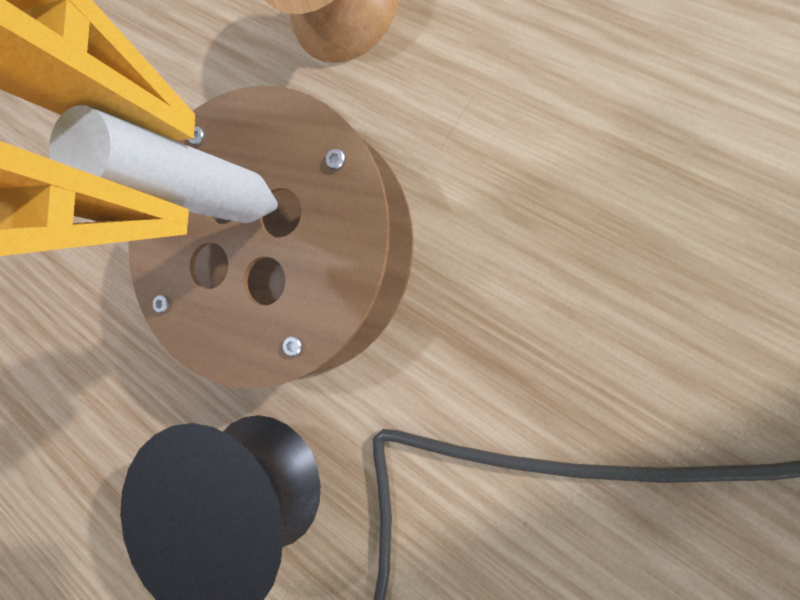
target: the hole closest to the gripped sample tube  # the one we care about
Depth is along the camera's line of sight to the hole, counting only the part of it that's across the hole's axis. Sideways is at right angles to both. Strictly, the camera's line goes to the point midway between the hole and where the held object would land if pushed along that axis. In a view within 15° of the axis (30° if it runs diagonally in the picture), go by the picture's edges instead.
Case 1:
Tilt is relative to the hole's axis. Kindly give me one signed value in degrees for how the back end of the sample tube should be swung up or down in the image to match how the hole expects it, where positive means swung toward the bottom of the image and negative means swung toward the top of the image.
-3°
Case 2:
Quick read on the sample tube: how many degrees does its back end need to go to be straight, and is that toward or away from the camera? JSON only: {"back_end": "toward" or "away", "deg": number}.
{"back_end": "away", "deg": 2}
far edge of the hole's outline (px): (259, 205)
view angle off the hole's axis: 35 deg
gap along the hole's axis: 4 mm
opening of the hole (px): (279, 212)
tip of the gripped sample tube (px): (272, 204)
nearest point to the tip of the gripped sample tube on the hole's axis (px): (270, 209)
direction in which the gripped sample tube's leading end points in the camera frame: [0.29, -0.04, 0.96]
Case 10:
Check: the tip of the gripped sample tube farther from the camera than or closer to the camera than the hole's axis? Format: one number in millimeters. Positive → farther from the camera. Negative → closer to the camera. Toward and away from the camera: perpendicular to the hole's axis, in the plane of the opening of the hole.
0
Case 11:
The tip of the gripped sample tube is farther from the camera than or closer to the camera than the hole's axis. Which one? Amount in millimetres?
0 mm
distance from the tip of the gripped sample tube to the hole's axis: 1 mm
